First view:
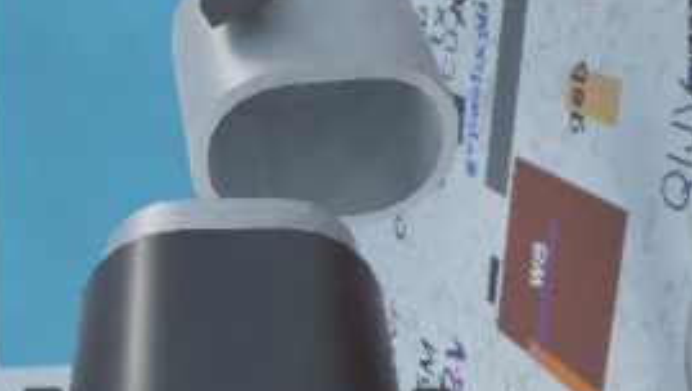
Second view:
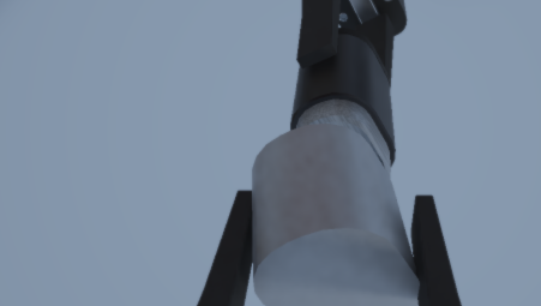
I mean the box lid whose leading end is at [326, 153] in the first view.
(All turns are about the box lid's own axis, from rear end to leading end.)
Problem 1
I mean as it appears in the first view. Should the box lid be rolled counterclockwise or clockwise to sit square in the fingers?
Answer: Counterclockwise
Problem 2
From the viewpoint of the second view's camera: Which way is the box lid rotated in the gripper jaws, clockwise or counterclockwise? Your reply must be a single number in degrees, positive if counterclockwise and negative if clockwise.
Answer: 27
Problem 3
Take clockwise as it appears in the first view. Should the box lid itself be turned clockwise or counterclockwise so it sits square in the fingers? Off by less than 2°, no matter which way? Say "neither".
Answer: Counterclockwise
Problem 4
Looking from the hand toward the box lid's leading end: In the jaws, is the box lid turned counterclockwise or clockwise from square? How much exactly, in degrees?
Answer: 27° counterclockwise
